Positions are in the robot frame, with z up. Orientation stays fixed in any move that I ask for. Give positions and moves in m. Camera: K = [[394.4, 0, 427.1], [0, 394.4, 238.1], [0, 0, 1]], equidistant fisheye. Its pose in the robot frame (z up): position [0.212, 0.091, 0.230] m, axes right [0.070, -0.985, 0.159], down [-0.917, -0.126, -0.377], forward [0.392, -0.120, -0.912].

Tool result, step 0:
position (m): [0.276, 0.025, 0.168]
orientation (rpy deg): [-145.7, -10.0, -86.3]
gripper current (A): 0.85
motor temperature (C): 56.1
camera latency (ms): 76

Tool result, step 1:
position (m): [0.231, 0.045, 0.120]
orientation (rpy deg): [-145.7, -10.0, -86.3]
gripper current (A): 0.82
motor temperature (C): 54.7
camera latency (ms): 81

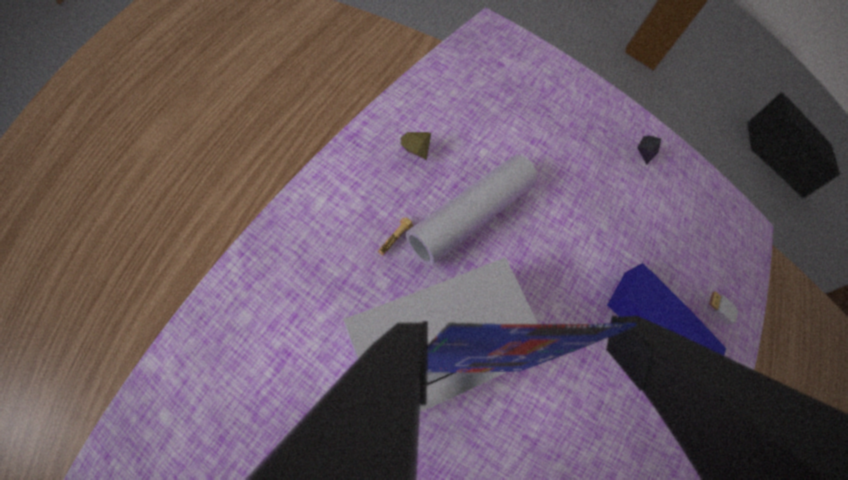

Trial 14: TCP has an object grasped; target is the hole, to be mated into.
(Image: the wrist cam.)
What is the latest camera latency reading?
81 ms
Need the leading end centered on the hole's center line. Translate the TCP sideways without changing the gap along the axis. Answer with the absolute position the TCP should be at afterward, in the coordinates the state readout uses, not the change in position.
[0.230, 0.049, 0.120]
